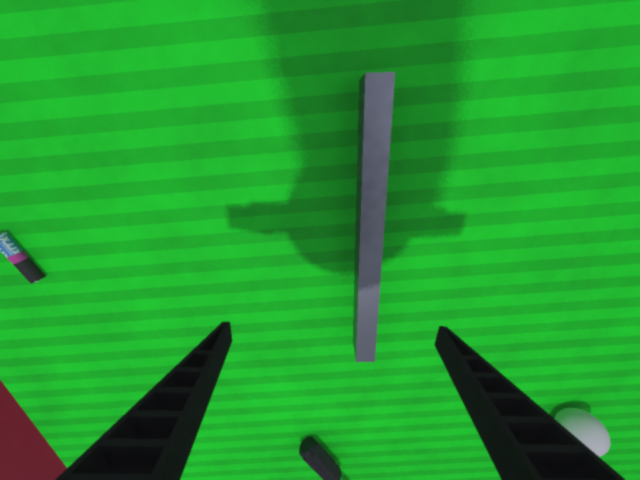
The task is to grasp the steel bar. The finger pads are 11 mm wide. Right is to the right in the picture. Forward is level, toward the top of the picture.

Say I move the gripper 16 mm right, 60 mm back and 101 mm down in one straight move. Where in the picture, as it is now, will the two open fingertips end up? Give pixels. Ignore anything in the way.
(292, 303) and (397, 306)

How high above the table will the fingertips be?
7 mm

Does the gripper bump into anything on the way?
No

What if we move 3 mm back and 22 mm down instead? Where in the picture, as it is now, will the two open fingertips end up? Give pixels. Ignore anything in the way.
(244, 306) and (419, 310)

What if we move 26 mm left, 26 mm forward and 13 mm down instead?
(173, 265) and (377, 270)

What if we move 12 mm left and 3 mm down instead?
(206, 327) and (408, 331)

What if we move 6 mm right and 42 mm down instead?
(262, 281) and (419, 285)

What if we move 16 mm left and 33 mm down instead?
(220, 289) and (385, 293)

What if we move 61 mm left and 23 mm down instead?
(127, 301) and (304, 305)

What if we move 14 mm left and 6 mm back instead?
(202, 341) and (404, 345)

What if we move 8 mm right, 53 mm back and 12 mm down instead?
(263, 390) and (426, 393)
